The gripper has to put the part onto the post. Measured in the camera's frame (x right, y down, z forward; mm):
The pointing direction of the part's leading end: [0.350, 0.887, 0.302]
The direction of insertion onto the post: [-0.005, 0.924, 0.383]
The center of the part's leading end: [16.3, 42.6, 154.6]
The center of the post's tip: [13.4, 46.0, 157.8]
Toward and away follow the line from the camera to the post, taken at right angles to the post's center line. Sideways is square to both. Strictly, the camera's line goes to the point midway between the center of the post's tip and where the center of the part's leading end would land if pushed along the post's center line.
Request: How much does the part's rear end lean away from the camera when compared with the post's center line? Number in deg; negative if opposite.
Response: 1.1
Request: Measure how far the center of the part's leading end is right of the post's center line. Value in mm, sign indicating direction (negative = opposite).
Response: 3.1
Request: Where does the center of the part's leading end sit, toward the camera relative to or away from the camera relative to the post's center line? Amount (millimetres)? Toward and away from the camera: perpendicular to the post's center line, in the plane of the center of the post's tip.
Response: toward, 1.2 mm
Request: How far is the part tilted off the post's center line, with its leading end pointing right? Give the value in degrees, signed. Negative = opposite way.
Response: 21.0
